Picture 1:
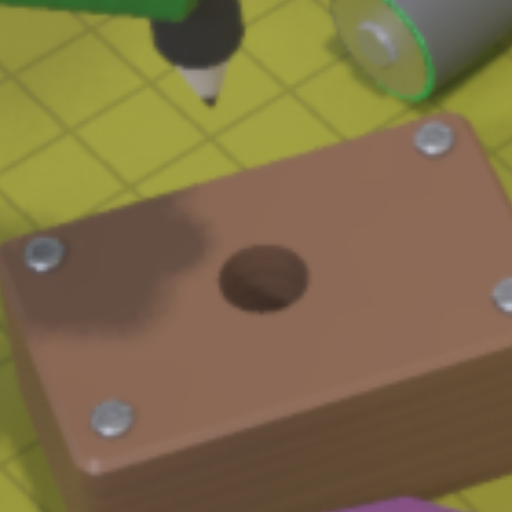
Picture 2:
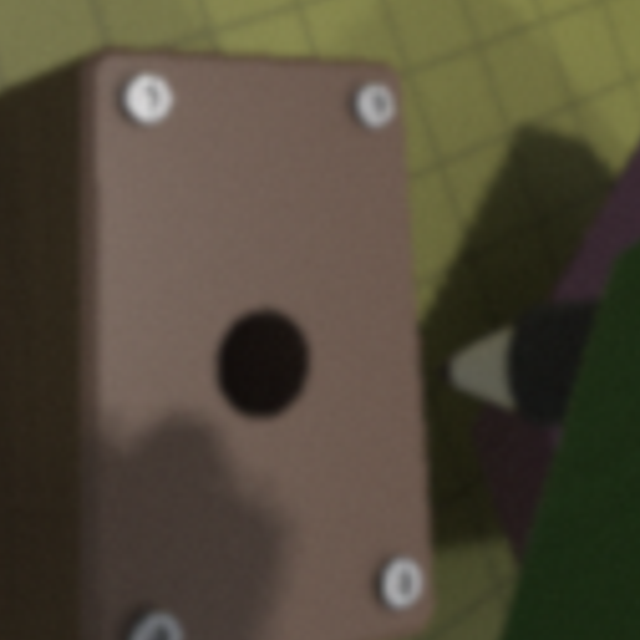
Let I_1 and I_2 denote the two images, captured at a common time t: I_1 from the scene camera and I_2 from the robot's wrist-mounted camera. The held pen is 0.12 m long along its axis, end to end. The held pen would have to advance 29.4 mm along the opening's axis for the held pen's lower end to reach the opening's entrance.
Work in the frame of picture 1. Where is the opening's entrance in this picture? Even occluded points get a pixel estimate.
(263, 278)
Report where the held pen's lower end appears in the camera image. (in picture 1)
(210, 104)
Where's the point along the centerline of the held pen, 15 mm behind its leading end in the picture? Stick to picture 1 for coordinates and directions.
(196, 20)
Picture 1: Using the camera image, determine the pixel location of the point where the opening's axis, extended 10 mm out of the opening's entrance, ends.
(257, 222)
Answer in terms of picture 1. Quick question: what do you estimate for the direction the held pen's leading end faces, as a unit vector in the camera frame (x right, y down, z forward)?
[-0.02, 0.52, 0.85]
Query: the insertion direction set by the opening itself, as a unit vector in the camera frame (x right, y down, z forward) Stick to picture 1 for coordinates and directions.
[-0.03, 0.61, 0.79]
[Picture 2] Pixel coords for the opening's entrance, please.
(263, 363)
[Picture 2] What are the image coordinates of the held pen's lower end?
(438, 371)
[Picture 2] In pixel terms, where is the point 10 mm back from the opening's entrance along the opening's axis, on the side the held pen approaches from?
(322, 353)
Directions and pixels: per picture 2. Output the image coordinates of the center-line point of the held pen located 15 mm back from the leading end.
(568, 363)
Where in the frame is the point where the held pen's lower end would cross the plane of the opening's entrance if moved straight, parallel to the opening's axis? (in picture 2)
(250, 399)
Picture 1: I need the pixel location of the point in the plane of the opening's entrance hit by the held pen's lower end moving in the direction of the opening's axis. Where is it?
(232, 276)
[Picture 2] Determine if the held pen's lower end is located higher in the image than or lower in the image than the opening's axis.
lower
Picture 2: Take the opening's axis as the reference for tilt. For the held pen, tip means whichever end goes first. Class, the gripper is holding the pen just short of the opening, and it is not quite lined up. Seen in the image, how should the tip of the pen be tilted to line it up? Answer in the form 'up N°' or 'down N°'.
down 3.2°
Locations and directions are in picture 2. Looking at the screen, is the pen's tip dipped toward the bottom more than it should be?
No
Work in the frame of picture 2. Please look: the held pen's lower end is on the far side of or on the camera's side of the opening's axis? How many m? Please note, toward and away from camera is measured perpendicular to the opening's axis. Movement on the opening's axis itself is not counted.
camera's side, 0.0018 m
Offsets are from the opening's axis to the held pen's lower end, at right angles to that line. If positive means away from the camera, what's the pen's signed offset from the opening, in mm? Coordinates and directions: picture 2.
-1.8 mm
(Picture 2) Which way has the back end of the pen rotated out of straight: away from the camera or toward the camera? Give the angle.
Away from the camera, 5.4°
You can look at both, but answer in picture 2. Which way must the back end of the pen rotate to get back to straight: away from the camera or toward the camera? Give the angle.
Toward the camera, 5.4°
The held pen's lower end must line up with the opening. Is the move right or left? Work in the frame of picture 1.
right
